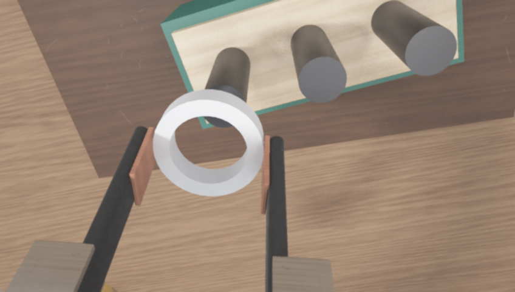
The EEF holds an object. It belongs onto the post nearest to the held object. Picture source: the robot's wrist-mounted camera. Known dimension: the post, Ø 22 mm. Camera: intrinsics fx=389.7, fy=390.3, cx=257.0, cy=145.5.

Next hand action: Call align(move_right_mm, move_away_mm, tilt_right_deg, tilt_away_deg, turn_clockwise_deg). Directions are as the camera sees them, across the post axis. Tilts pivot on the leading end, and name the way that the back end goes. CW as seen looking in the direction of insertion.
align(1.5, -1.9, 0, 0, 0)

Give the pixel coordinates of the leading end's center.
[211, 138]

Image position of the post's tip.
[222, 107]

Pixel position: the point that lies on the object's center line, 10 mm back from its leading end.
[208, 150]

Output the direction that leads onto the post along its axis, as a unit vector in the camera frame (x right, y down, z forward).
[0.02, -0.49, 0.87]

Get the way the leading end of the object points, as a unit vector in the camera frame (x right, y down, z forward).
[0.02, -0.49, 0.87]

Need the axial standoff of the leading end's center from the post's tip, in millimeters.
28.3 mm

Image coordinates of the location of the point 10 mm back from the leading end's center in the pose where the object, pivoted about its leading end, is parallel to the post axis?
[208, 150]

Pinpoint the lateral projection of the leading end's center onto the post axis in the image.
[216, 135]
